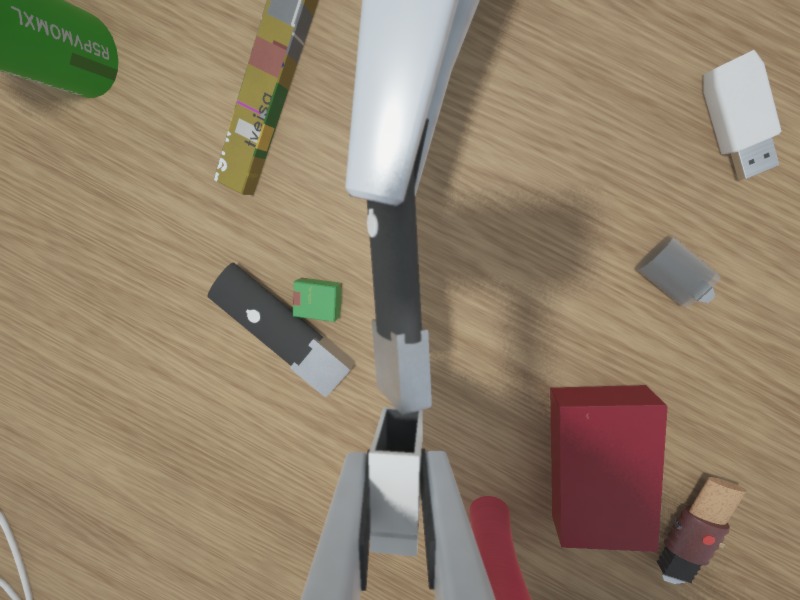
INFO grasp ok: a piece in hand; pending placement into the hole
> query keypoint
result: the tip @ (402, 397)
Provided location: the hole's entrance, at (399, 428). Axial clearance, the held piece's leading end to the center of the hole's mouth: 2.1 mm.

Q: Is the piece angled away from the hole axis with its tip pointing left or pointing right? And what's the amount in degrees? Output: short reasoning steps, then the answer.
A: Tip at (402, 397)
50 mm back along its center line: (392, 247)
If it were straight, that would be at (404, 246)
The difference has a component of 11.3 px left
At about 3.23 px/mm, that's 11.3 / 3.23 = 3.5 mm
Its rear end leans asin(3.5 / 50) = 4° that way, so its tip points right
Final answer: Right, 4°

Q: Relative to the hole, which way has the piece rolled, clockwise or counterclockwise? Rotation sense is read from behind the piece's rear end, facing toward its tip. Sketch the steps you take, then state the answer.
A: Across its tip, its midline runs from (389, 400) to (415, 394)
Matched to the hole, that would run from (388, 397) to (416, 397)
So it's rolled about 29° counterclockwise
Final answer: Counterclockwise

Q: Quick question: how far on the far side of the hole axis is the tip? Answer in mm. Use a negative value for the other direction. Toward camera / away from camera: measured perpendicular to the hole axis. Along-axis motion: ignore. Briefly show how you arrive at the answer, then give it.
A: Tip at (402, 397), hole at (399, 428)
Gap along the axis ≈ 2.1 mm
Pushed straight in, it lands at (402, 403)
Its miss has a component of 25.5 px to the far side
Scale that way ≈ 1.57 px/mm
Offset = 25.5 / 1.57 = 16.2 mm
Final answer: +16.2

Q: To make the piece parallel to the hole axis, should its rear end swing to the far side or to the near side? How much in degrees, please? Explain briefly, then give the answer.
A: If it were straight, the piece would be seen about 65° from end-on
It's seen about 64° from end-on
Its rear end leans 65 - 64 = 1° to the near side, so its tip points to the far side
Final answer: Far side, 1°

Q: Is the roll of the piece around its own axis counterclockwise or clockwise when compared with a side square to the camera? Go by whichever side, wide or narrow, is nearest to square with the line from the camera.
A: Counterclockwise

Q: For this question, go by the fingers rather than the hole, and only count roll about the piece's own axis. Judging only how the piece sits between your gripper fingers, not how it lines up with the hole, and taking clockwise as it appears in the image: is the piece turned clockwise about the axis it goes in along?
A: No

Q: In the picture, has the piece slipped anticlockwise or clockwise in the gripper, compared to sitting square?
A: anticlockwise

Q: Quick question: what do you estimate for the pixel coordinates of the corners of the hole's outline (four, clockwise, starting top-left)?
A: (386, 408), (419, 410), (414, 453), (374, 450)

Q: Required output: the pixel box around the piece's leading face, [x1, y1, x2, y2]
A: [378, 382, 430, 415]

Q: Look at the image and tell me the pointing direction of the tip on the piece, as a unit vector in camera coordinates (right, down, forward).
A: [0.06, 0.98, 0.19]

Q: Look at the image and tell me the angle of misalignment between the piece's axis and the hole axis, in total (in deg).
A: 4°
